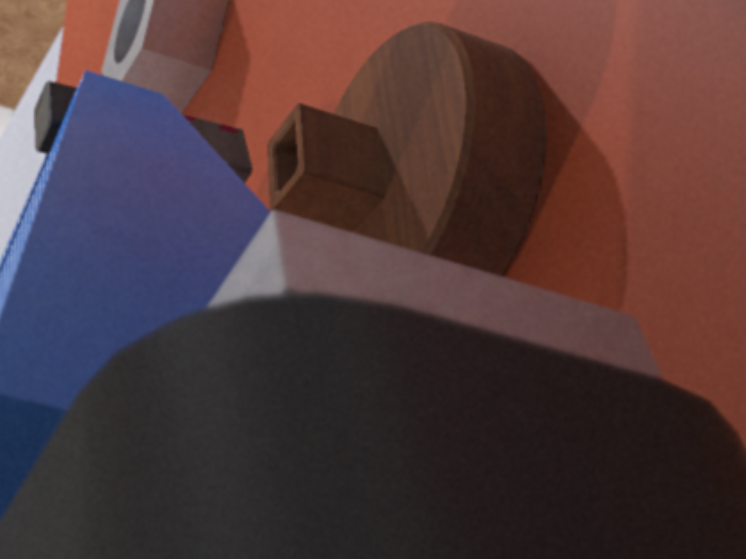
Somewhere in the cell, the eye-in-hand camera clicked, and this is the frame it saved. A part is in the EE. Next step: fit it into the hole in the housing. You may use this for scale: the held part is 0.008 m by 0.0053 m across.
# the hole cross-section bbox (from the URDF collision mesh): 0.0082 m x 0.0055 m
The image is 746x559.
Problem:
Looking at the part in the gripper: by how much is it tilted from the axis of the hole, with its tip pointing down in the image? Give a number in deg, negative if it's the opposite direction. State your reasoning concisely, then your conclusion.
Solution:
Tip at (239, 163)
20 mm back along its center line: (87, 126)
If it were straight, that would be at (87, 117)
The difference has a component of 8.7 px down in the image
At about 8.46 px/mm, that's 8.7 / 8.46 = 1.0 mm
Its rear end leans asin(1.0 / 20) = 3° that way, so its tip points up in the image
=> -3
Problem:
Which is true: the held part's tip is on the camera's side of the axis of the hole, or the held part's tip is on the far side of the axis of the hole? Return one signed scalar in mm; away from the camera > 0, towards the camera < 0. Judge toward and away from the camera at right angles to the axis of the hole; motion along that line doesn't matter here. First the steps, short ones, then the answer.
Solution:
Tip at (239, 163), hole at (284, 156)
Gap along the axis ≈ 6.5 mm
Pushed straight in, it lands at (286, 177)
Its miss has a component of 8.2 px towards the camera
Scale that way ≈ 3.09 px/mm
Offset = 8.2 / 3.09 = 2.7 mm
=> -2.7
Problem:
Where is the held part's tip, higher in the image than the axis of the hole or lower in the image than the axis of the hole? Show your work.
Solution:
Tip at (239, 163), hole at (284, 156)
Gap along the axis ≈ 6.5 mm
Pushed straight in, it lands at (286, 177)
Its miss has a component of 19.7 px down in the image
Scale that way ≈ 7.99 px/mm
Offset = 19.7 / 7.99 = 2.5 mm
=> Lower
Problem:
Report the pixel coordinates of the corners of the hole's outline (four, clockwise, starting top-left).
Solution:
(293, 119), (297, 168), (275, 194), (273, 145)
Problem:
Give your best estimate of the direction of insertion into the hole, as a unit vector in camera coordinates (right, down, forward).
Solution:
[0.93, 0.27, 0.24]
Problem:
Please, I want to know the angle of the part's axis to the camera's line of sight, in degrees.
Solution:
66°
